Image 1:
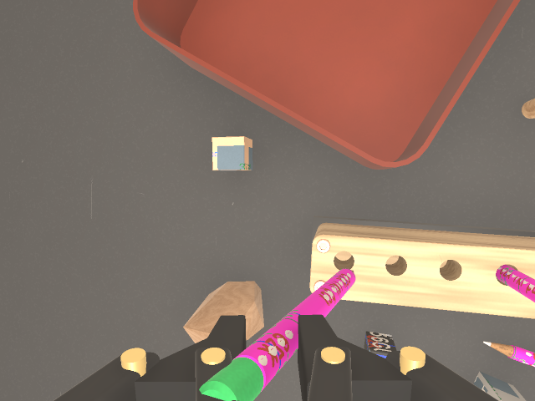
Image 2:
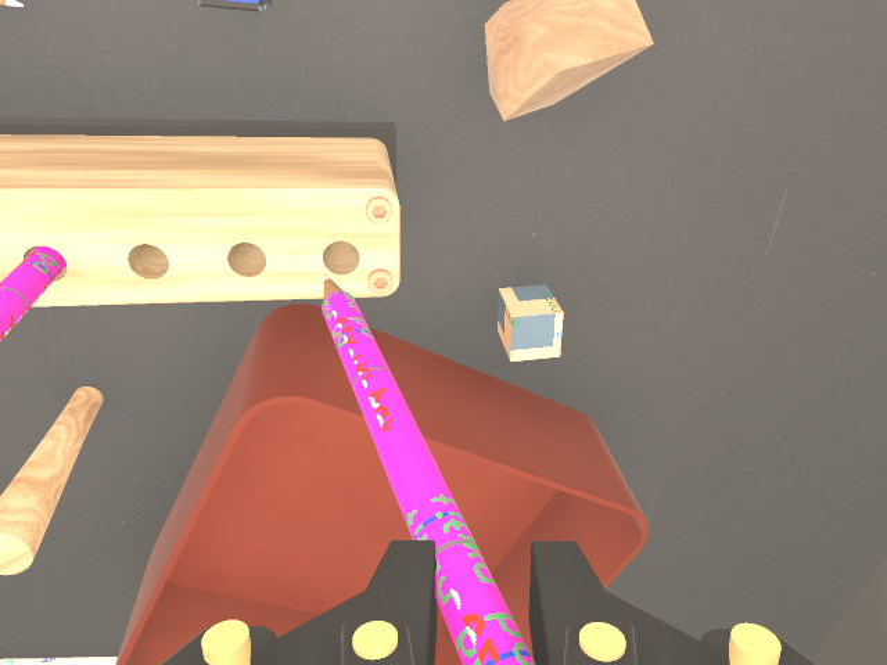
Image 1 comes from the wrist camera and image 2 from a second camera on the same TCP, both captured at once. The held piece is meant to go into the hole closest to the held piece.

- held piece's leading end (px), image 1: [352, 271]
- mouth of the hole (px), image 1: [343, 261]
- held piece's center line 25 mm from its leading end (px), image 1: [341, 282]
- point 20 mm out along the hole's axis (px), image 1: [344, 270]
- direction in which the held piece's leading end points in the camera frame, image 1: [0.37, -0.02, 0.93]
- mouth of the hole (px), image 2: [341, 258]
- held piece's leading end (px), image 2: [325, 275]
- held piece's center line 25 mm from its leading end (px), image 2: [347, 325]
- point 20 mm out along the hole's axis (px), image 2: [341, 291]
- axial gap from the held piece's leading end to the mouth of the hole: 14 mm
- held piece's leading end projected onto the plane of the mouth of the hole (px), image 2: [326, 253]
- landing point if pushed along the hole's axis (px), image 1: [351, 264]
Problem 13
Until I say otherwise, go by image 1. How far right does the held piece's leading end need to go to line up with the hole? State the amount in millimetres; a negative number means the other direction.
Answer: -4
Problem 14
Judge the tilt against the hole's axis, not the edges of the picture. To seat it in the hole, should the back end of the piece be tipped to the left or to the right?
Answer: right
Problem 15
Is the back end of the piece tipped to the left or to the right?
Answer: left
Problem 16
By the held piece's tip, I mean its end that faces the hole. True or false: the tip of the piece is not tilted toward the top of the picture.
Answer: True
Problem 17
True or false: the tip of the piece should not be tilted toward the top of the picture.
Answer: False
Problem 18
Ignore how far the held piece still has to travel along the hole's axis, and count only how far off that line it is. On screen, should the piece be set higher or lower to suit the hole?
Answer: higher
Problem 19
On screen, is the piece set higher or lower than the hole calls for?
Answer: lower
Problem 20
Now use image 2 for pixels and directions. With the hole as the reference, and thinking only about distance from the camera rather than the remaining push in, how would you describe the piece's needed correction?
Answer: Further from the camera
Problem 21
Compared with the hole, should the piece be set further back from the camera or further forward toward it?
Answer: Further back
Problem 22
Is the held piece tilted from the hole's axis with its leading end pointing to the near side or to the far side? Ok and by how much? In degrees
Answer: near side, 0.5 deg
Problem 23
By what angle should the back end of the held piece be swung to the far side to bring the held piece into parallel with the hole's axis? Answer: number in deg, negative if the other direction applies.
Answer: -0.5
